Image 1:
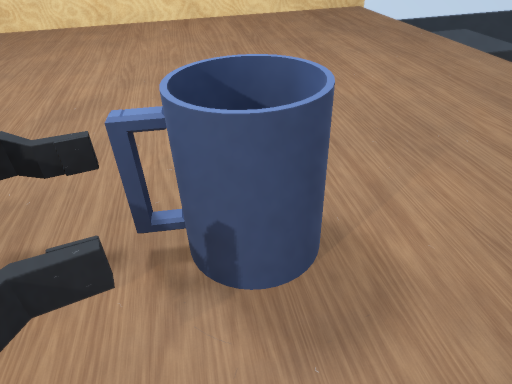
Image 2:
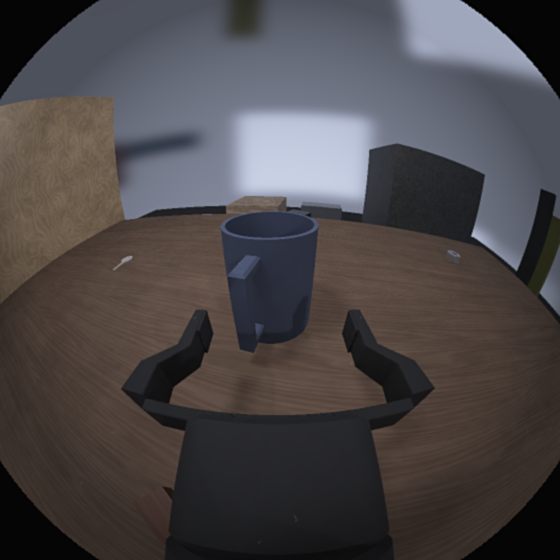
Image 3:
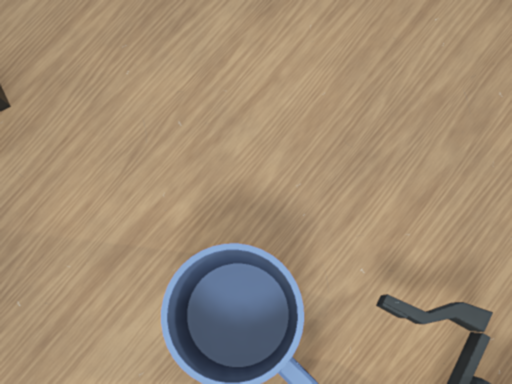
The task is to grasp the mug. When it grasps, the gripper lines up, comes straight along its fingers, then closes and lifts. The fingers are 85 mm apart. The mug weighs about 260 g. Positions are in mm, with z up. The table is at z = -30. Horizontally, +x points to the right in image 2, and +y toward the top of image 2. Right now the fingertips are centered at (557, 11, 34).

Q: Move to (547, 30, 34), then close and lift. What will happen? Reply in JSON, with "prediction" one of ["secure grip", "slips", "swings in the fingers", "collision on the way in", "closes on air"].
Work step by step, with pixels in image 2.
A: Open fingertips: (204, 303) and (324, 304)
Their height above the table: 64 mm
Way in: clear.
The fingers overlap it by 9 mm from their tips.
Width at the pads: 13 mm
Once gripped, the pads press on it head-on.
Weight: about 260 g
Center of mass: (268, 284)
The pads can hold that.
Answer: {"prediction": "secure grip"}
